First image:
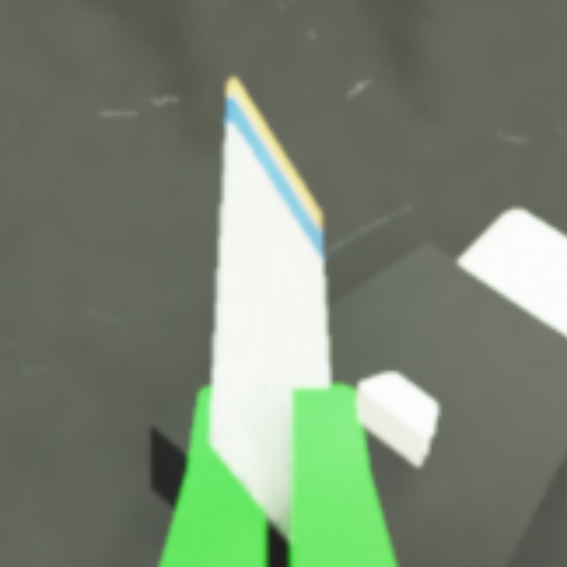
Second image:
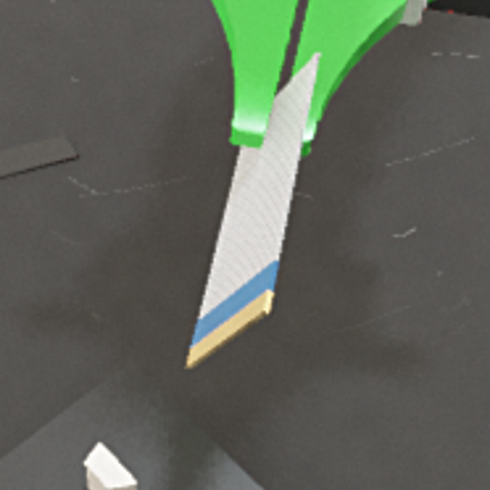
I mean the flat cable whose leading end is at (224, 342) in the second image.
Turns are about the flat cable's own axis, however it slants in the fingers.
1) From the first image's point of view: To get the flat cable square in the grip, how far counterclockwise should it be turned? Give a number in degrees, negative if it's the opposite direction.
-28

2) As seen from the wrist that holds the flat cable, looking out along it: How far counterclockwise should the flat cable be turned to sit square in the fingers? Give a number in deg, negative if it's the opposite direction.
-28

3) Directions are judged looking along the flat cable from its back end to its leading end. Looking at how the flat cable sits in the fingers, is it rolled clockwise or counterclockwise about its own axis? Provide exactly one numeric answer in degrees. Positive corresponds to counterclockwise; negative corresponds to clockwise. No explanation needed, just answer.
28
